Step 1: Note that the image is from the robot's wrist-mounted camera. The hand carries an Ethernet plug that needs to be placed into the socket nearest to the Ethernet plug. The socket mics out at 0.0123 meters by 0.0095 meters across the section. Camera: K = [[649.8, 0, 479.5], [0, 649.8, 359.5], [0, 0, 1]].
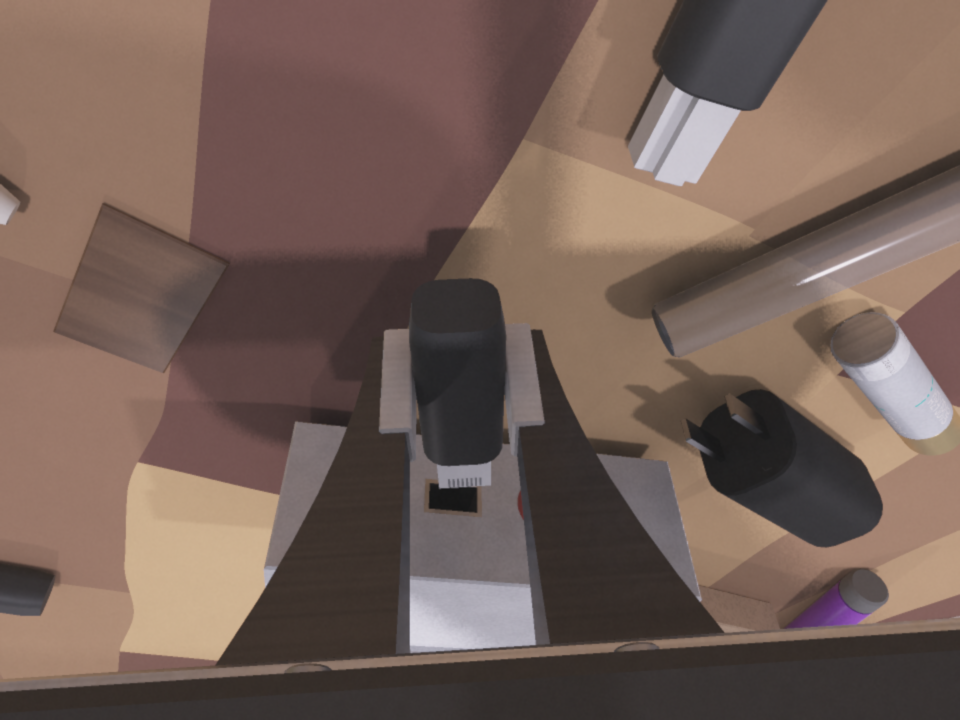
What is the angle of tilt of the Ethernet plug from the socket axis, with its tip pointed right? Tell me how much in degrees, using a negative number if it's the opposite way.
11.5
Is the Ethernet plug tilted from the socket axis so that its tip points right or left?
Right
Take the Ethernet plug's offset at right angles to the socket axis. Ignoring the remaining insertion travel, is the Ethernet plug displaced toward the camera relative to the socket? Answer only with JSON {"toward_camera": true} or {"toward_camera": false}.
{"toward_camera": true}
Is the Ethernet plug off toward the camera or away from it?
toward
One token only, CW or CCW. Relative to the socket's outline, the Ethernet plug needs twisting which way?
CW
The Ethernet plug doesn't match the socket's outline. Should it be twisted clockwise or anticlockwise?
clockwise
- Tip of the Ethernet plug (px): [464, 474]
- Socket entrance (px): [453, 497]
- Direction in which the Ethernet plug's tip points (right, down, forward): [0.01, 0.66, 0.75]
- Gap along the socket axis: 15.8 mm
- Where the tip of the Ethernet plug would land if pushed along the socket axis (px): [452, 508]
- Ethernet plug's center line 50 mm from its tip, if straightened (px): [518, 322]
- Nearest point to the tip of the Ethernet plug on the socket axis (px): [465, 463]
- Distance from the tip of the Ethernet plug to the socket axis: 3.0 mm
